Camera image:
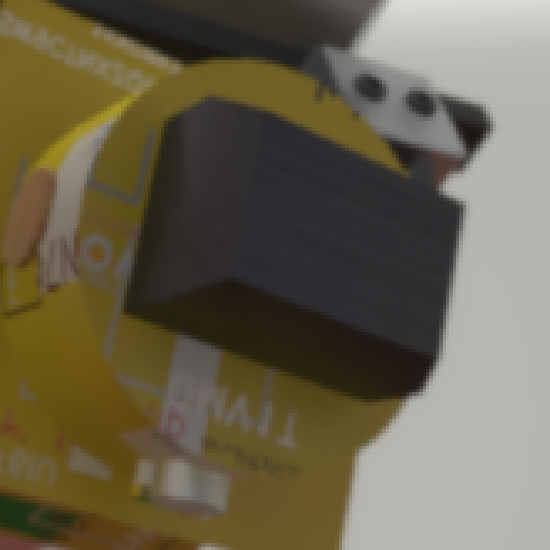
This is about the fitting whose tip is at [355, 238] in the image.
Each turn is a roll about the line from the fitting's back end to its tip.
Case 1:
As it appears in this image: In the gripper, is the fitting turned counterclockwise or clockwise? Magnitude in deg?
Clockwise, 8 degrees

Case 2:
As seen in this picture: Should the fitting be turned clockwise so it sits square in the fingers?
No

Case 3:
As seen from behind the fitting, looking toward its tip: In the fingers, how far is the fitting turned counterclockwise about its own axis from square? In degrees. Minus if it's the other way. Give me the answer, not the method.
+8
